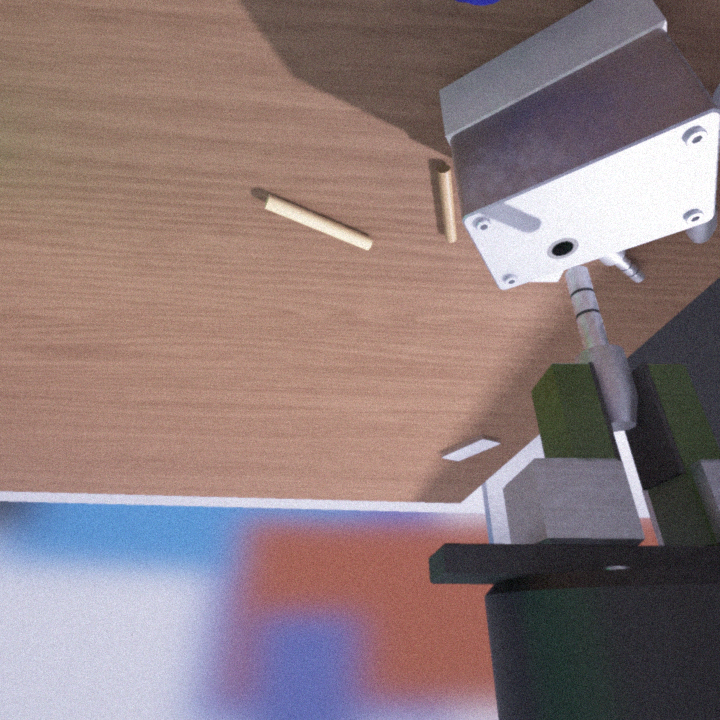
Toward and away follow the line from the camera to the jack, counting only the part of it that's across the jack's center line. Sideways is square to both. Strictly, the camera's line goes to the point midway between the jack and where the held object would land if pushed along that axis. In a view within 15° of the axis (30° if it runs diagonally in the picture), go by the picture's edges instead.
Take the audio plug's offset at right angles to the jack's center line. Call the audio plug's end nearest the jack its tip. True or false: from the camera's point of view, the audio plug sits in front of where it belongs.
True

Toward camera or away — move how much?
2 mm away from the camera.

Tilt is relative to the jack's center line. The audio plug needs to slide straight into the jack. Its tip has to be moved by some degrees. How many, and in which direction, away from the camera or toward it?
2 degrees, away from the camera.

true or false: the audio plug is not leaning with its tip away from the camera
true

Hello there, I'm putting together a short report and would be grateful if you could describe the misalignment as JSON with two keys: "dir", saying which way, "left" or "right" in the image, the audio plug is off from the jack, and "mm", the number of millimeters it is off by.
{"dir": "right", "mm": 2}
